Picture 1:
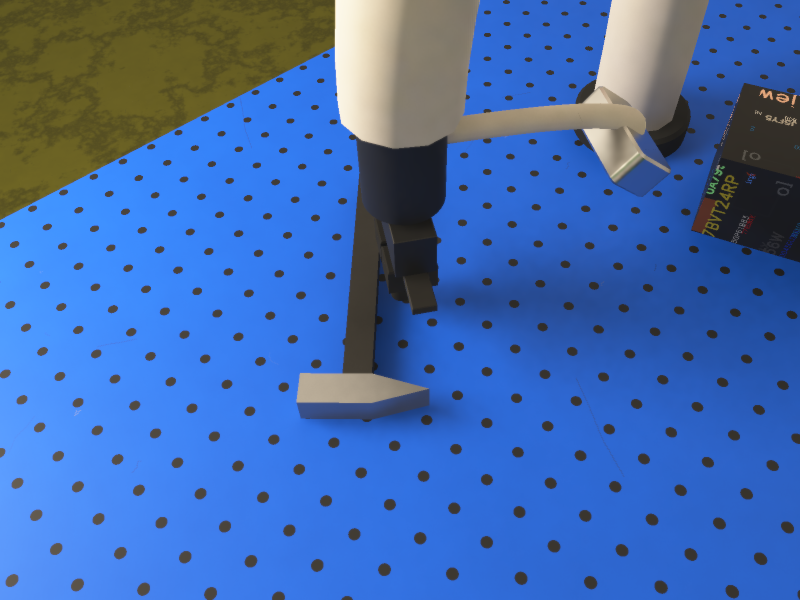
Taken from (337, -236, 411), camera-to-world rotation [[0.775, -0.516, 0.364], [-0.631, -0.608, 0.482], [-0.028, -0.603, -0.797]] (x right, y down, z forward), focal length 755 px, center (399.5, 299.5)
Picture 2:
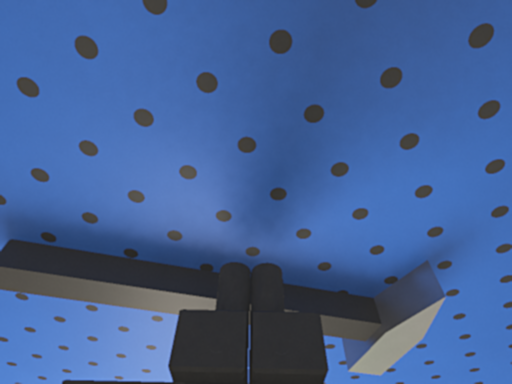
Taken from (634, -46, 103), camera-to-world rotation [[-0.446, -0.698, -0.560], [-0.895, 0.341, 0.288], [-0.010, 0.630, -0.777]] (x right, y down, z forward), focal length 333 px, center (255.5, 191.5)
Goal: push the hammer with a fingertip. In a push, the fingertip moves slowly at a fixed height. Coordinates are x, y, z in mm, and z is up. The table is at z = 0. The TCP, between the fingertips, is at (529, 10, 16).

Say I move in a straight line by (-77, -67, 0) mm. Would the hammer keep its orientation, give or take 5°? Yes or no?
No

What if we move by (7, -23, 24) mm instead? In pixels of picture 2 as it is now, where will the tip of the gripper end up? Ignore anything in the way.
(299, 310)
